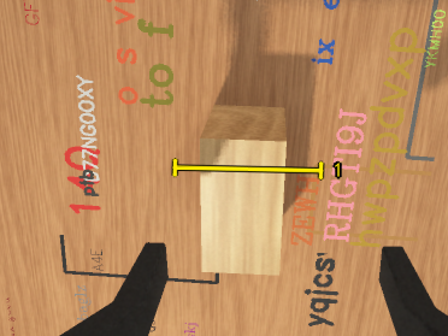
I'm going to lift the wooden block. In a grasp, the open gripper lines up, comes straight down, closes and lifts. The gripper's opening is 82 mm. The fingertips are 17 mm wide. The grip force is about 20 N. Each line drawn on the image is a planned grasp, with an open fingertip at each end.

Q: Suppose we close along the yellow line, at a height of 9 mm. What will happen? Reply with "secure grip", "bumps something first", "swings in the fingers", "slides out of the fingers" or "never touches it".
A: secure grip
